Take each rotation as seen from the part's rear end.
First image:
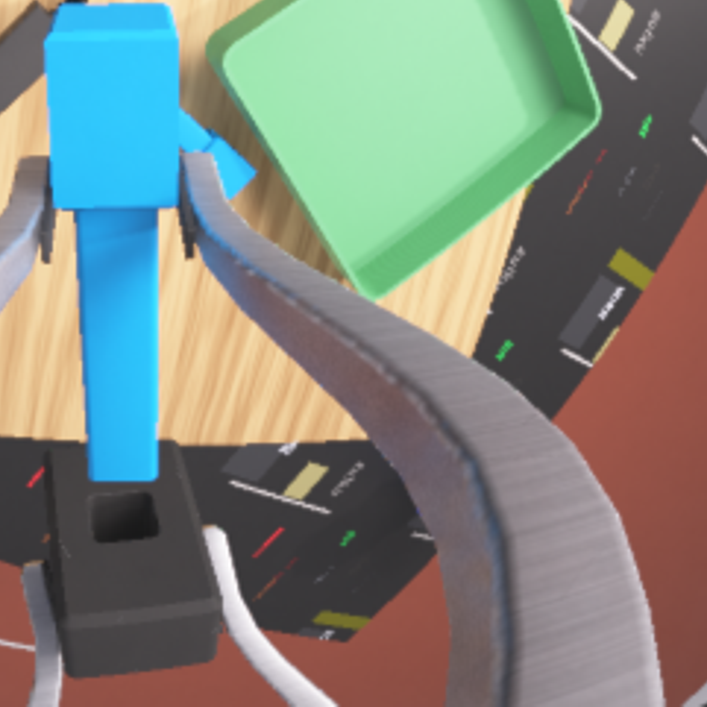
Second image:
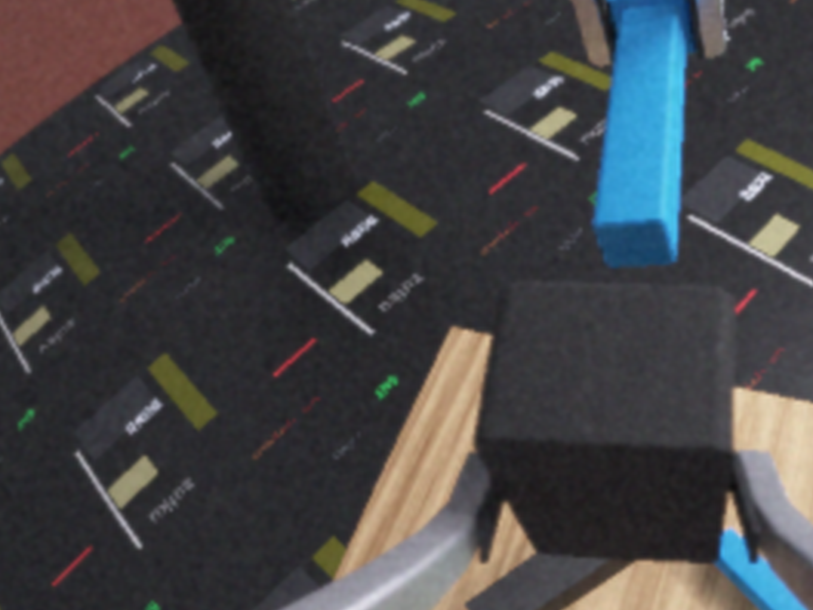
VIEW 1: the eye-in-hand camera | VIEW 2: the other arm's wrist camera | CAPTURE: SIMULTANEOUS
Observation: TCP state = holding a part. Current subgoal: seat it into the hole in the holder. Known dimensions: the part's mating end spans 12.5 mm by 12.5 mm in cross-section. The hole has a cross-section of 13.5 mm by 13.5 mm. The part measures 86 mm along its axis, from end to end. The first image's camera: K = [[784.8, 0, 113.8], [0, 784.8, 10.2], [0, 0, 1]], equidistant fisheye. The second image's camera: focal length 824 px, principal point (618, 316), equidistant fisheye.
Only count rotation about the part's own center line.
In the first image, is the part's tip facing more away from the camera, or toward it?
Away

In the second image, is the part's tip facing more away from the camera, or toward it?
Toward
